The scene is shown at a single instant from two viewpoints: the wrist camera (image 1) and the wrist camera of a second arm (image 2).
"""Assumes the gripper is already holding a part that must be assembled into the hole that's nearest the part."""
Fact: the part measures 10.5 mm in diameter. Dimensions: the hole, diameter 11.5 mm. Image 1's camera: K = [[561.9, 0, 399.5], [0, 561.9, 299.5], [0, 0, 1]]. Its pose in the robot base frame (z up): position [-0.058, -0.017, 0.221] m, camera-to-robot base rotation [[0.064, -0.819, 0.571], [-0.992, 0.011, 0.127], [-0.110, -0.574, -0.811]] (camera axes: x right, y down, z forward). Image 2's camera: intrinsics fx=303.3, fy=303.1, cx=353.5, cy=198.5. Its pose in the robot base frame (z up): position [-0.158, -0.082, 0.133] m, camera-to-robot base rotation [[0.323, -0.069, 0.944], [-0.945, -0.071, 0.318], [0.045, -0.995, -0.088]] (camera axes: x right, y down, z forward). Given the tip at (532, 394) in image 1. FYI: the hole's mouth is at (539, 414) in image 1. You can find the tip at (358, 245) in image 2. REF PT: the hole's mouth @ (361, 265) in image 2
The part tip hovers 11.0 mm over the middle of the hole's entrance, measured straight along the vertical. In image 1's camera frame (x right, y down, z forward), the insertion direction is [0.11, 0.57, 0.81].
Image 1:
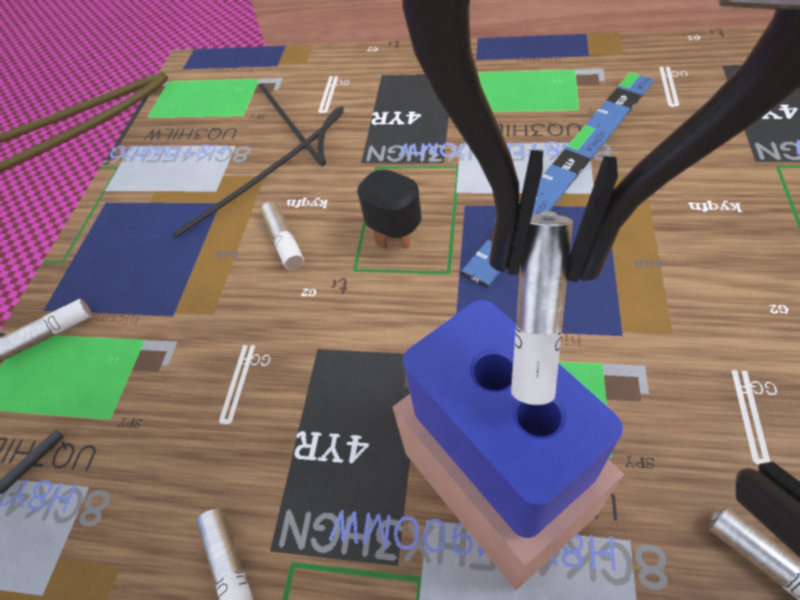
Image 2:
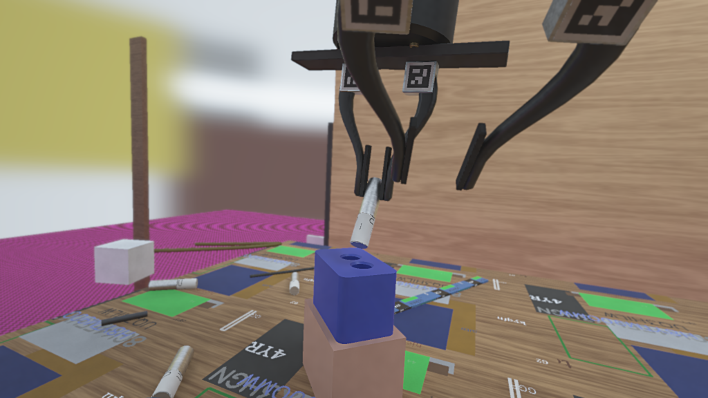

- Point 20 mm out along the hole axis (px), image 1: (547, 378)
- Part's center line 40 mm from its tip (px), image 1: (546, 236)
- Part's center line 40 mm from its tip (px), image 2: (375, 186)
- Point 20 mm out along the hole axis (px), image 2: (363, 230)
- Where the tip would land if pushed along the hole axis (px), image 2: (357, 264)
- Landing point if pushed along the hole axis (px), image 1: (529, 413)
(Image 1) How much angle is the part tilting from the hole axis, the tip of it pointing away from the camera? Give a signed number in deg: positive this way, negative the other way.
-34
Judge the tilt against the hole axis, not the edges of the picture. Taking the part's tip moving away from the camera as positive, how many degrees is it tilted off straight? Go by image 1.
-34°
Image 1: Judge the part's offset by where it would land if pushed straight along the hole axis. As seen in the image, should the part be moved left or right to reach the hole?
Right
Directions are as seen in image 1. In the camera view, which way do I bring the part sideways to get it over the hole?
To the right
